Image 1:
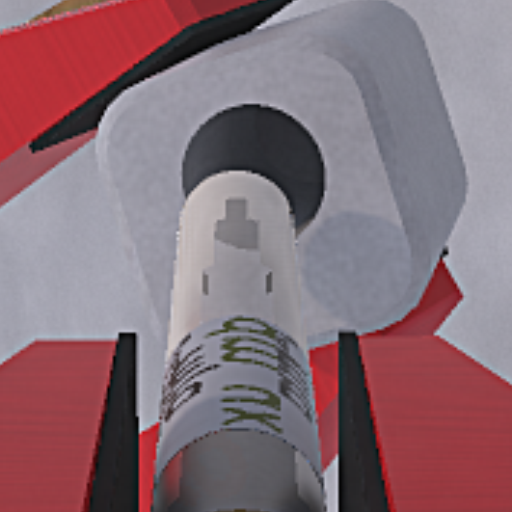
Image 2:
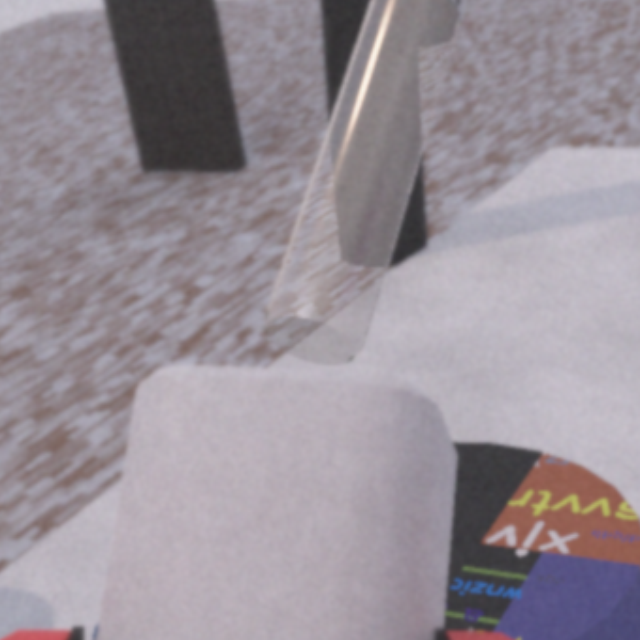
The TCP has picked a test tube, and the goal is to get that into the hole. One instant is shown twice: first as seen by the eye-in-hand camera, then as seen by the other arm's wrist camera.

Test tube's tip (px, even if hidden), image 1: (236, 223)
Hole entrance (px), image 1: (253, 177)
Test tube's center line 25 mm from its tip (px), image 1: (237, 319)
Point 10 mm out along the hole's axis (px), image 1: (230, 197)
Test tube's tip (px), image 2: (310, 341)
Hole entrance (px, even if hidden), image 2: (277, 411)
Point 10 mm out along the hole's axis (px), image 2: (290, 308)
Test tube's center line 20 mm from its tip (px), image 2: (367, 163)
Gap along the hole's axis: 6.4 mm
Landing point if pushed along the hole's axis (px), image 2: (302, 409)
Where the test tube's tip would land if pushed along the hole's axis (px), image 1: (250, 209)

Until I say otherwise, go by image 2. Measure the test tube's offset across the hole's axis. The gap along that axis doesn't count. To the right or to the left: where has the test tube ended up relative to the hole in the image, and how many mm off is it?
To the right, 2.2 mm

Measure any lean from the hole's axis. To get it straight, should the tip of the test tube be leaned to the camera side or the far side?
Lean it 7° to the far side.

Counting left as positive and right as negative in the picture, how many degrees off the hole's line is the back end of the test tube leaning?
-10°

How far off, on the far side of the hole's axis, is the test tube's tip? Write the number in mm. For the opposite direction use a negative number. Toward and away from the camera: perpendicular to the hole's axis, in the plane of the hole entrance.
-1.7

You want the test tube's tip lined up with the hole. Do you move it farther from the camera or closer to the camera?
Farther
